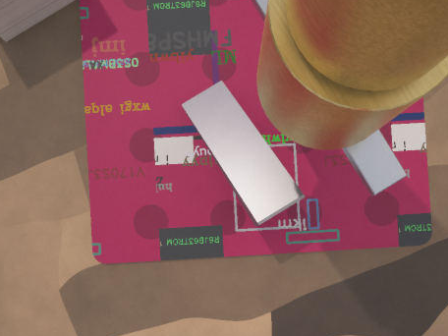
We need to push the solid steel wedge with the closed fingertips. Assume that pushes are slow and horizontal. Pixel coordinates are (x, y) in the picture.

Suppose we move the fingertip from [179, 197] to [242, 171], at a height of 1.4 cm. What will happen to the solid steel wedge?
It slides along with almost no turn.
